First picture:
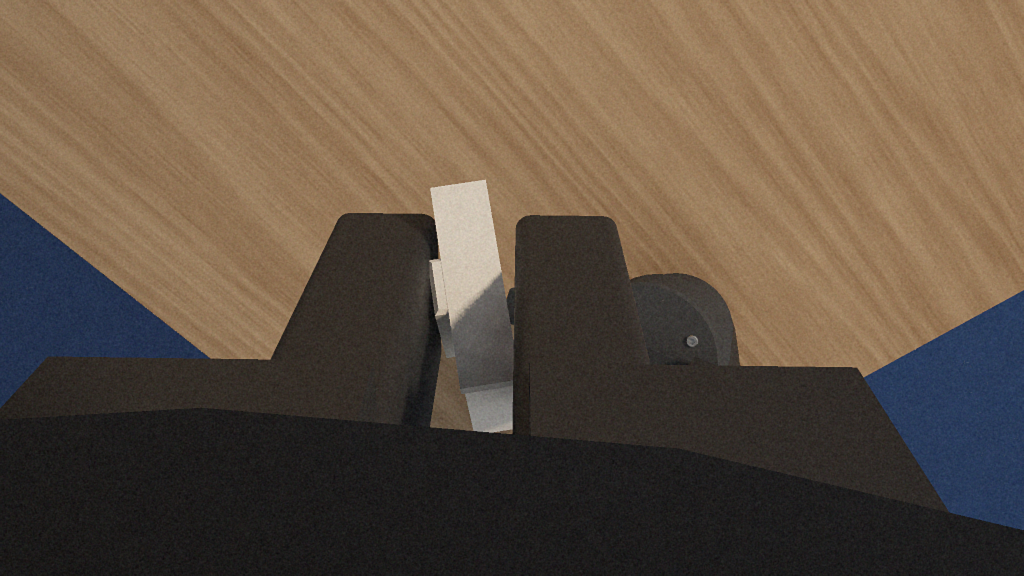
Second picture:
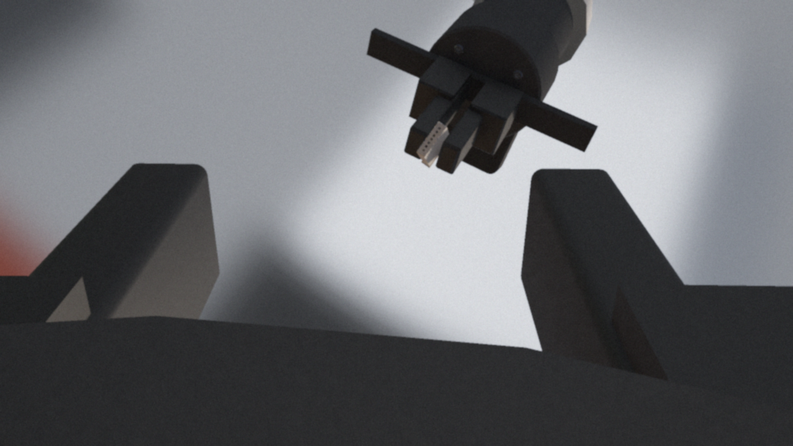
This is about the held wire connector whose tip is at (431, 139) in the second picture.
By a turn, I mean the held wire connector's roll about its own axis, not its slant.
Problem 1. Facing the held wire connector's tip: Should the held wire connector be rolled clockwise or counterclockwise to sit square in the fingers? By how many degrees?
10 degrees counterclockwise
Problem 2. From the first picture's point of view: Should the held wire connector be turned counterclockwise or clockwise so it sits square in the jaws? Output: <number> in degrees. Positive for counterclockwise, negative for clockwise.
-10
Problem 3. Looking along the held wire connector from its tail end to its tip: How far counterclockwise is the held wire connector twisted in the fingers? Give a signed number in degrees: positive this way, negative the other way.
10
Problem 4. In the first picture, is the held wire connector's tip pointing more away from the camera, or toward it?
away
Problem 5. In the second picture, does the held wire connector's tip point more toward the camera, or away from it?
toward
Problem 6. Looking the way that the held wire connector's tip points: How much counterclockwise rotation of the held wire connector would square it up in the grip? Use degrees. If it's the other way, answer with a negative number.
-10
